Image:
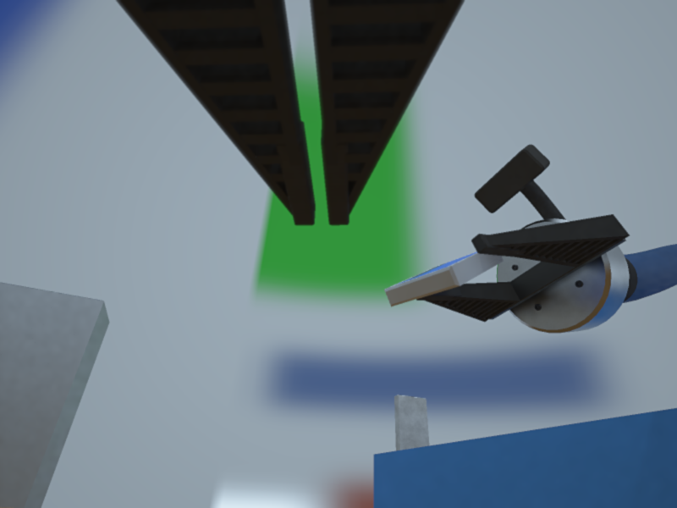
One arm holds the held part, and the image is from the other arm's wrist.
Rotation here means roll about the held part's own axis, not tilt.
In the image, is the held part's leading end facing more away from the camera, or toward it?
toward

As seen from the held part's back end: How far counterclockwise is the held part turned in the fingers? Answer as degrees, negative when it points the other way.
16
